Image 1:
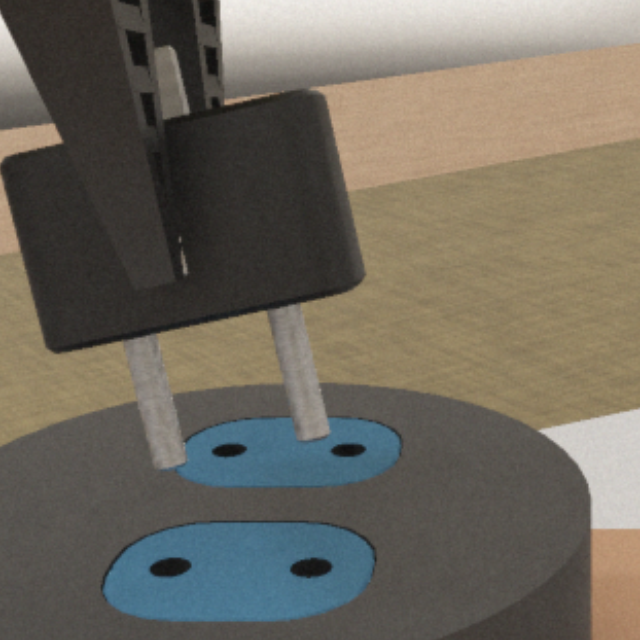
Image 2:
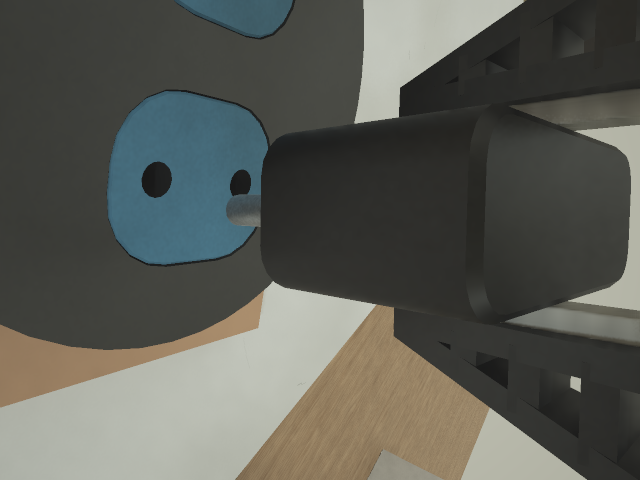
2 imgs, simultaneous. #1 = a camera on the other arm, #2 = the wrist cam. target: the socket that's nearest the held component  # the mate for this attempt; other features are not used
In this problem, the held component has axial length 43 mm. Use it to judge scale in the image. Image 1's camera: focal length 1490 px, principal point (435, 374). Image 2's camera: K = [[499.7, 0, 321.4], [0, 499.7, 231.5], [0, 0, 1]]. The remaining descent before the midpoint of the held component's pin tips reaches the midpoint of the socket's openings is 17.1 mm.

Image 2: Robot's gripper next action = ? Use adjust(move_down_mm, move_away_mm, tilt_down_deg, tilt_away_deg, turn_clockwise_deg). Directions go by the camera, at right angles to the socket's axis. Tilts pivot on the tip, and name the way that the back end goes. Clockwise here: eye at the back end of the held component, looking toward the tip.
adjust(-1.3, -2.1, 9, 13, 0)
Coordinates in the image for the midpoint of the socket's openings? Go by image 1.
(240, 567)
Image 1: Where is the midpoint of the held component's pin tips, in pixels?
(242, 453)
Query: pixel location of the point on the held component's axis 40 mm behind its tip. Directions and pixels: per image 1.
(167, 144)
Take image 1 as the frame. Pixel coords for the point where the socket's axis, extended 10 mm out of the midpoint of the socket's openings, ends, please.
(234, 498)
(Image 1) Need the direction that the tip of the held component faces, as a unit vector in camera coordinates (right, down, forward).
[0.21, 0.97, 0.15]
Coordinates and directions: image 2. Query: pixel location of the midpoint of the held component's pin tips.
(286, 211)
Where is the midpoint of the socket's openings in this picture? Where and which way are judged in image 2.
(202, 182)
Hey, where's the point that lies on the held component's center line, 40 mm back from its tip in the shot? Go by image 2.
(549, 216)
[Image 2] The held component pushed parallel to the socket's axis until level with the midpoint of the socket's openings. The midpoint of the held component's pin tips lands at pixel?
(209, 191)
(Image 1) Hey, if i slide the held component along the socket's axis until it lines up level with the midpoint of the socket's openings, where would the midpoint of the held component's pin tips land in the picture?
(252, 573)
